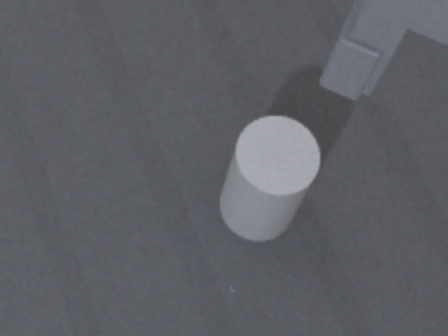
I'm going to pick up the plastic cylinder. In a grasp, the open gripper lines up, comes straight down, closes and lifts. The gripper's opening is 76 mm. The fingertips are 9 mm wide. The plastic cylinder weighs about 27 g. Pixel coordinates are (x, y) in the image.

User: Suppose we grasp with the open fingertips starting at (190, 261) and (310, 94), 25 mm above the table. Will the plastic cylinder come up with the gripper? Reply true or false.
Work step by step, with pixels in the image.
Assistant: Way in: clear.
The fingers overlap it by 27 mm from their tips.
Width at the pads: 26 mm
Once gripped, the pads press on it head-on.
Weight: about 27 g
Center of mass: (266, 181), 5 mm horizontally from the middle of where it's gripped
The pads can hold that.
Answer: true
